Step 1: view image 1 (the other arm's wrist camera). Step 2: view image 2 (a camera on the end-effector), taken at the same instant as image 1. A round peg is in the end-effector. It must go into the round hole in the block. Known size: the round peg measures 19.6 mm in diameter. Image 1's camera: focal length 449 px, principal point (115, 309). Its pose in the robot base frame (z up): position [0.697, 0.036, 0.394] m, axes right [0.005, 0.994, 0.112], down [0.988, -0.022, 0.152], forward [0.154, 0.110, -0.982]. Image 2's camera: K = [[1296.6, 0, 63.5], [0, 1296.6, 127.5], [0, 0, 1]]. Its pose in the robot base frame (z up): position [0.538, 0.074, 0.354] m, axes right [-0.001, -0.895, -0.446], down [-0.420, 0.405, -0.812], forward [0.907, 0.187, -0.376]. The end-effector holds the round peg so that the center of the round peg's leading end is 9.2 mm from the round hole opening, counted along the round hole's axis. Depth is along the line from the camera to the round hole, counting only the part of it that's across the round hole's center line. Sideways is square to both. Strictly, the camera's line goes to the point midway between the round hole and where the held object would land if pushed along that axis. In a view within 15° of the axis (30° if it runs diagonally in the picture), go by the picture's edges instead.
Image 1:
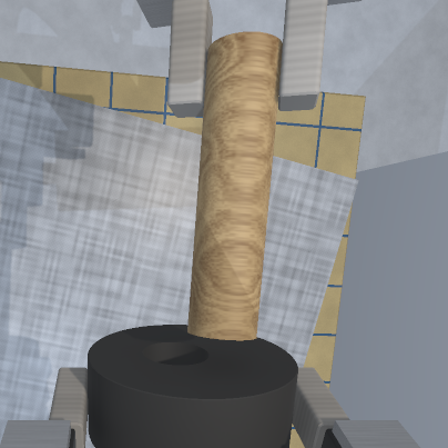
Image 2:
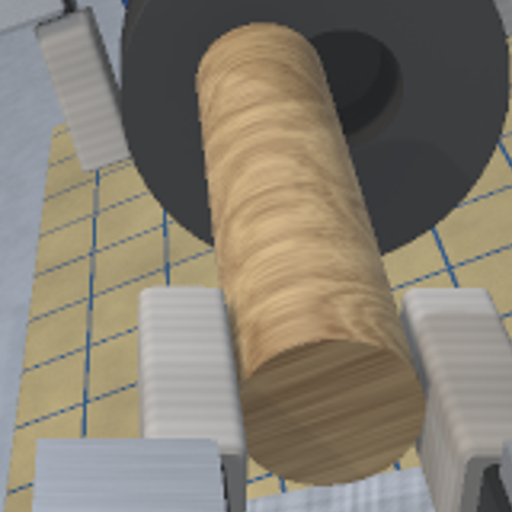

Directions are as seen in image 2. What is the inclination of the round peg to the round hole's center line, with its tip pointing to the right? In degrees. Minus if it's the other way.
3
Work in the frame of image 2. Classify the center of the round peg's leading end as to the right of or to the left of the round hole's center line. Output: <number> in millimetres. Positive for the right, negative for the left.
-11.0
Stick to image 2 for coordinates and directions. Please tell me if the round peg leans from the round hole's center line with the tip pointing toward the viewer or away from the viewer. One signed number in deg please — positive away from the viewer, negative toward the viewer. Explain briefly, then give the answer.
Tip at (259, 80)
50 mm back along its center line: (297, 262)
If it were straight, that would be at (300, 205)
The difference has a component of 54.0 px away from the viewer
At about 7.58 px/mm, that's 54.0 / 7.58 = 7.1 mm
Its tail end leans asin(7.1 / 50) = 8° that way, so its tip points toward the viewer
=> -8
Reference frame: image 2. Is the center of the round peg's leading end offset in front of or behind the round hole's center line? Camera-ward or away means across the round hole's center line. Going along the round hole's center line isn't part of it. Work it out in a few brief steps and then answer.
Image 2: tip at (259, 80), round hole at (339, 91)
Image 1: tip at (221, 334), round hole at (175, 352)
Let g be the gap along the axis, d the offset away from image 2's camera, and s the offset to the right in image 2
s ≈ -11.0 mm
In image 2 it looks -6.9 mm out along the axis: 0.34 g + 0.94 d + 0.07 s = -6.9
In image 1 it looks 6.1 mm out along the axis: 0.94 g + 0.34 d - 0.08 s = 6.1
Solving: g = 9.1 mm, d = -9.8 mm
=> in front
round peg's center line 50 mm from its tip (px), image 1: (236, 155)
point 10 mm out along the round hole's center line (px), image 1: (176, 322)
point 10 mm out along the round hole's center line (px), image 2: (349, 110)
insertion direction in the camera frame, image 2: [0.05, -0.33, 0.94]
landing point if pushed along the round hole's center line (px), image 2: (254, 64)
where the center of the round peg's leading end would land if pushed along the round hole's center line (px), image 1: (219, 363)
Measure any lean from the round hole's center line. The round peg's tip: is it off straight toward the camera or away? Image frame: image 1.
Toward, by 9°.
